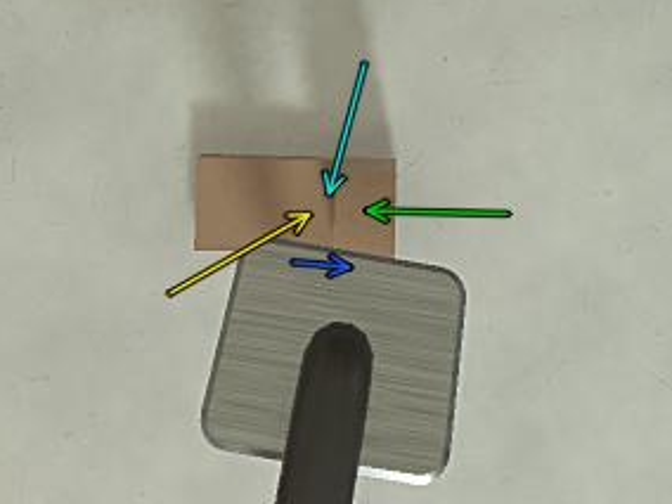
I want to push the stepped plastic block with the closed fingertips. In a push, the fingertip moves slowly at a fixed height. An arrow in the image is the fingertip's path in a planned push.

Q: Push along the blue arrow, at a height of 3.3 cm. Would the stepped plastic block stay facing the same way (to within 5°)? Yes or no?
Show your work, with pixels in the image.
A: The push goes from (293, 262) to (349, 267).
In the image, it goes mostly right.
The center of mass is at (324, 208). Projected to the push's height, it's at (319, 218).
The push's line passes below the center of mass.
Pushing right, below the center of mass, turns it counterclockwise.
Answer: No
